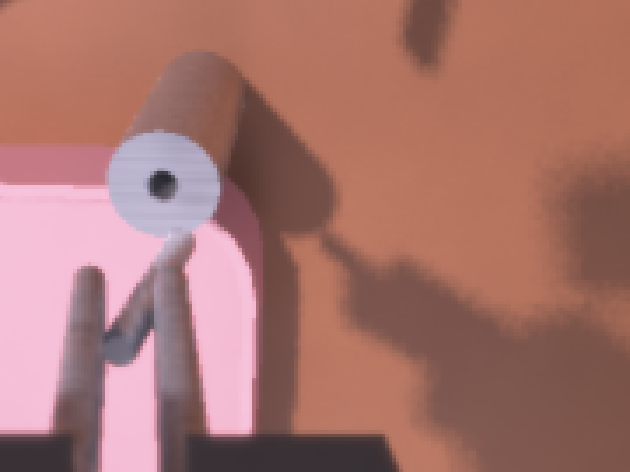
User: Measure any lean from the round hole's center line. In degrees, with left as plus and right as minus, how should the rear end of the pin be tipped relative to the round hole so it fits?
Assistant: -4°
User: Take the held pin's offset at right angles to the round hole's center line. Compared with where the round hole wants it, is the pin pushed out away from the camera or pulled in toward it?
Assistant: Pushed out
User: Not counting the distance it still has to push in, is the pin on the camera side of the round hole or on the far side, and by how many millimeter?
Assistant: On the far side, 4 mm.
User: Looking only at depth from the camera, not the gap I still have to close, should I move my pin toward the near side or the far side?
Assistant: Toward the near side.
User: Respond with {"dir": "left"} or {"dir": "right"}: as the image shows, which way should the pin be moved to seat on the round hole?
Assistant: {"dir": "left"}
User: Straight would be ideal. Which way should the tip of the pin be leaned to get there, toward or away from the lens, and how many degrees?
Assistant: Toward the lens, 7°
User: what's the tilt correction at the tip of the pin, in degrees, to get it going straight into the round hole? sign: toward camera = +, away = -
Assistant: +7°
